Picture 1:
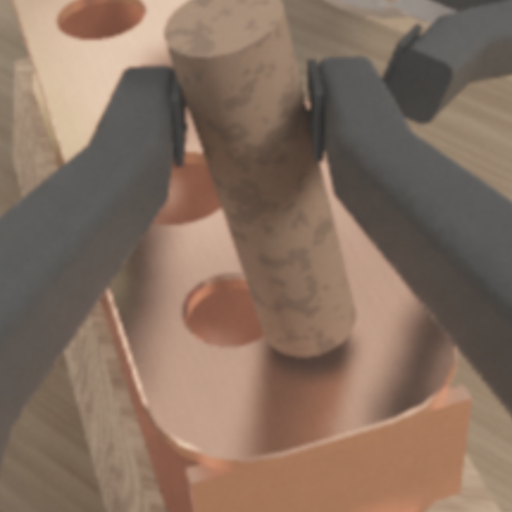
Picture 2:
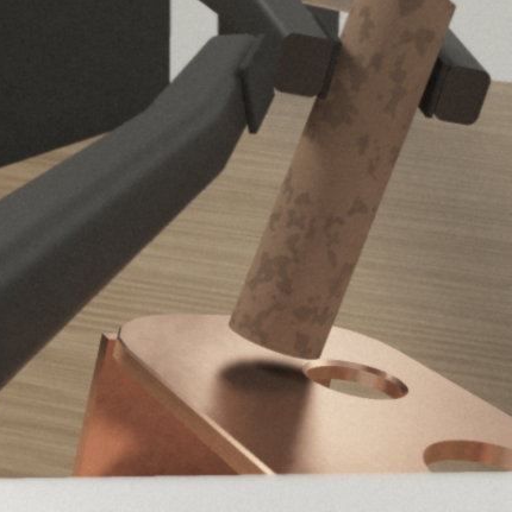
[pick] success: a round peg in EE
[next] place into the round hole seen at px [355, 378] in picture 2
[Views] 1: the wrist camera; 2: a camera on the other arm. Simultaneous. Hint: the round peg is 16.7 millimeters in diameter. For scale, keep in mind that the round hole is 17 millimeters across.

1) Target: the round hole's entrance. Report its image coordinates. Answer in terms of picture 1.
[231, 308]
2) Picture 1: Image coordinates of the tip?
[308, 318]
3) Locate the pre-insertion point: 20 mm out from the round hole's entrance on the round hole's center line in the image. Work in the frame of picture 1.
[223, 230]
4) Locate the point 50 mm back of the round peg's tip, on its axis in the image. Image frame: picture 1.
[245, 100]
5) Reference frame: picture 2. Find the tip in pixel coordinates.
[274, 340]
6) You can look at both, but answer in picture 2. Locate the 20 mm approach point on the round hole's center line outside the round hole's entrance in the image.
[382, 267]
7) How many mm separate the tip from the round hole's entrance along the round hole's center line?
3 mm
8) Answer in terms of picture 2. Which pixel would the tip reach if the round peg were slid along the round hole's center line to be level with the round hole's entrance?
[270, 357]
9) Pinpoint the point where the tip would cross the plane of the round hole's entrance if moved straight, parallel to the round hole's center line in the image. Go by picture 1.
[308, 330]
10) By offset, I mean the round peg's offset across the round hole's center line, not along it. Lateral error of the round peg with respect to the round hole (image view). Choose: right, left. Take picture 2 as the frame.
Left
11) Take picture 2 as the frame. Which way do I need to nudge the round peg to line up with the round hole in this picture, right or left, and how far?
Right, 15 mm
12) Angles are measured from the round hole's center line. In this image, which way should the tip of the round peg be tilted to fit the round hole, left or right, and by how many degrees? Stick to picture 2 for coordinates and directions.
Right, 8 degrees
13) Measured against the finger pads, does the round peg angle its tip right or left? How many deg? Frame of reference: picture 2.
Left, 11 deg
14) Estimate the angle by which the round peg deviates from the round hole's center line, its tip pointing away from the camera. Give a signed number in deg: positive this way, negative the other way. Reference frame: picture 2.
-4
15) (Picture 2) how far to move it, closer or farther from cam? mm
closer, 1 mm
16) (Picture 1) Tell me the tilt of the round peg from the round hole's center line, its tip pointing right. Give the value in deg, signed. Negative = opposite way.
9
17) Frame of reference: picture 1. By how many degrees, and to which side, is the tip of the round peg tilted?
9° to the right
